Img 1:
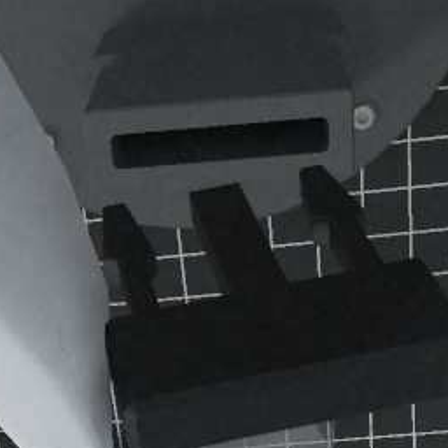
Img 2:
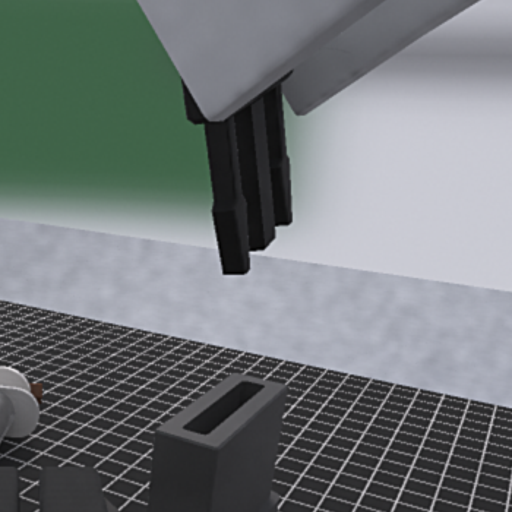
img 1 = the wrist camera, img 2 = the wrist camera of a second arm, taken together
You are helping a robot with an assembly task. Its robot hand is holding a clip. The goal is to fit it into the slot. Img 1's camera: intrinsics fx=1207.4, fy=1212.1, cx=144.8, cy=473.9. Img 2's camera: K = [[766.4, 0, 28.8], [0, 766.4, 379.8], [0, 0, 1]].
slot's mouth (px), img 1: (219, 143)
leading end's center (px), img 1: (214, 200)
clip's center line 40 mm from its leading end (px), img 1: (302, 396)
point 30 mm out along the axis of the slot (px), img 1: (216, 214)
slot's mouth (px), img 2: (226, 405)
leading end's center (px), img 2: (259, 246)
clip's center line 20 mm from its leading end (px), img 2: (247, 130)
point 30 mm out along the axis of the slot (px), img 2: (247, 250)
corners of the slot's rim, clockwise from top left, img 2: (180, 428), (243, 380), (266, 385), (206, 435)
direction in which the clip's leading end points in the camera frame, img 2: [0.23, 0.88, 0.42]
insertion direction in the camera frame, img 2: [-0.03, 0.93, 0.36]
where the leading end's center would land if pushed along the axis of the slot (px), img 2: (237, 408)
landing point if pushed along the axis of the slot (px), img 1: (217, 128)
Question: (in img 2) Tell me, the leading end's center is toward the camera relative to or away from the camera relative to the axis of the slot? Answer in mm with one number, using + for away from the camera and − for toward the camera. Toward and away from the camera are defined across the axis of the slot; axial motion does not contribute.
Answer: -1
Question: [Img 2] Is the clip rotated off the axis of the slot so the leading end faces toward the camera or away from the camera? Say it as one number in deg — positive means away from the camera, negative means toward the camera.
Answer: +9
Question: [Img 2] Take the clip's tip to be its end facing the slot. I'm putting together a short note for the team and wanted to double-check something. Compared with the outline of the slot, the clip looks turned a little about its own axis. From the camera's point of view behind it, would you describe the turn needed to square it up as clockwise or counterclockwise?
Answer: Clockwise
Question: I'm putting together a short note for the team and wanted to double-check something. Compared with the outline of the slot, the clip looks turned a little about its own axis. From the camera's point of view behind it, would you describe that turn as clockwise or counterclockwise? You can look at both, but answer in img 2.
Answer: Counterclockwise
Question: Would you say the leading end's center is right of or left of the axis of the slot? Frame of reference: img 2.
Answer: right
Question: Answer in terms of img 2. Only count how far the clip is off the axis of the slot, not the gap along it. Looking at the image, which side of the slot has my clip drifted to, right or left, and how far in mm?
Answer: Right, 2 mm
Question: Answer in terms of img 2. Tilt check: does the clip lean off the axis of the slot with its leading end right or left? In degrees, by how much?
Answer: right, 13°
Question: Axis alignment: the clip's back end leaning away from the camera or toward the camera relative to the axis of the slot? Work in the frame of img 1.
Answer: away
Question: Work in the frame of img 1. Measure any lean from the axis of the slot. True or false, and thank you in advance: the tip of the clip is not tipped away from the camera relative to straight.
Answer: True
